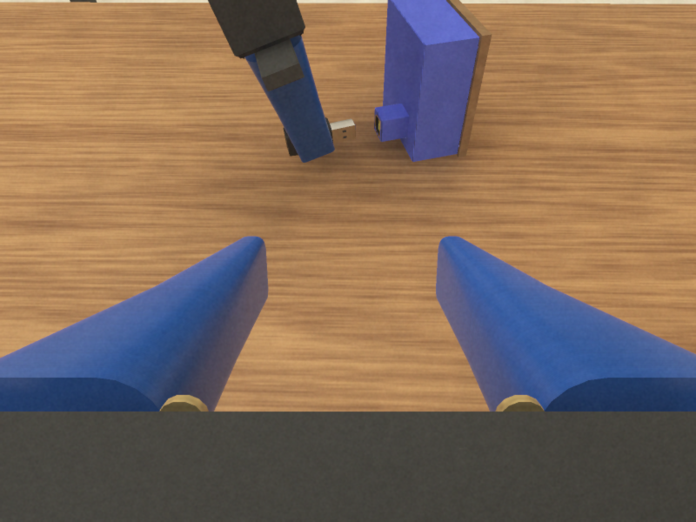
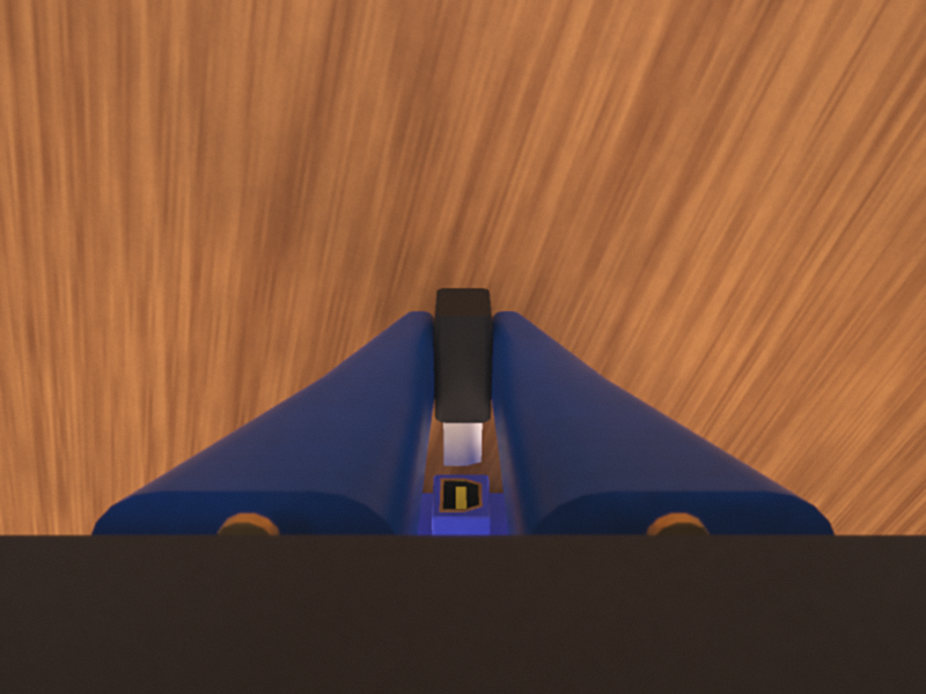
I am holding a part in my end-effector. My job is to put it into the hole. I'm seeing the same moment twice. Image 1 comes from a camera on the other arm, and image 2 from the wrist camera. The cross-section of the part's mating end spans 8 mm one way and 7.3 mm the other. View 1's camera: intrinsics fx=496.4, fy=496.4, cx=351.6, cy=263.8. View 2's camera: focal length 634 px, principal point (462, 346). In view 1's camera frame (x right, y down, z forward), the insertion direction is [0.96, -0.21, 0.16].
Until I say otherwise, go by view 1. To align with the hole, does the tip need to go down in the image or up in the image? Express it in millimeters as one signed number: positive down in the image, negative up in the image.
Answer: 1
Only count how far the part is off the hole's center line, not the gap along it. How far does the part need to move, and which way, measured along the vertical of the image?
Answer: 1 mm toward the bottom
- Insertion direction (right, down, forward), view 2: [0.00, 0.84, 0.54]
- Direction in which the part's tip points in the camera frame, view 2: [0.00, 0.87, 0.50]
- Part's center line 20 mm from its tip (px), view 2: (462, 369)
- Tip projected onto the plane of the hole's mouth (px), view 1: (377, 123)
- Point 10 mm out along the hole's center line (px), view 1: (358, 128)
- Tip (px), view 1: (353, 127)
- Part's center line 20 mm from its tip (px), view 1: (314, 136)
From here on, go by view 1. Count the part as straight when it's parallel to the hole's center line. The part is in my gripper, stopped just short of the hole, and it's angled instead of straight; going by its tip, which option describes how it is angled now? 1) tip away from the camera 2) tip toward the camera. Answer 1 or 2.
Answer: 2
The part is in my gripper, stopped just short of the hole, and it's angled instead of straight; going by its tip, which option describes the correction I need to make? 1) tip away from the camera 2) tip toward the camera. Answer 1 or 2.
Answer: 1
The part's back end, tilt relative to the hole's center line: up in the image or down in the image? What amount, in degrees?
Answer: 3° down
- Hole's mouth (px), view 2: (461, 494)
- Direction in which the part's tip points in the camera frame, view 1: [0.96, -0.24, 0.12]
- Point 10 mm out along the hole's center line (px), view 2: (460, 460)
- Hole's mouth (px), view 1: (377, 124)
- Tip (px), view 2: (462, 453)
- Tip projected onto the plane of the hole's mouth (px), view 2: (462, 496)
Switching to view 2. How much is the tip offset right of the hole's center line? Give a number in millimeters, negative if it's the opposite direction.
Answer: 0
